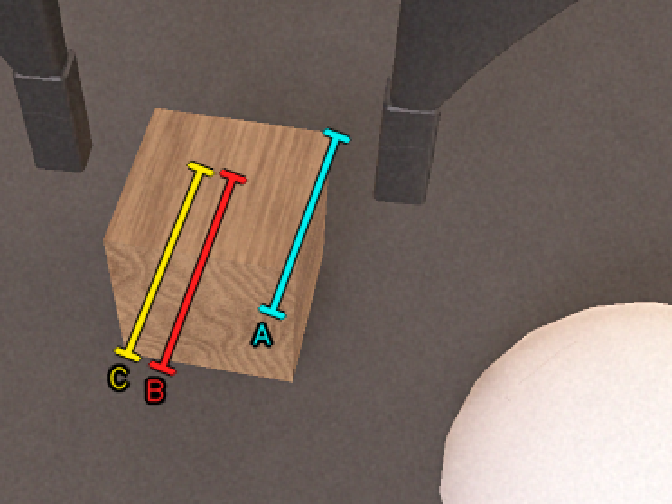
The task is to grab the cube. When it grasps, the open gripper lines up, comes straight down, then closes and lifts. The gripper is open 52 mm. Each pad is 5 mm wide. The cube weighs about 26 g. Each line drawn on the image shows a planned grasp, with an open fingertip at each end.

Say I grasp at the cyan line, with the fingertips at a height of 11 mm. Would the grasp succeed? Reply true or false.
false
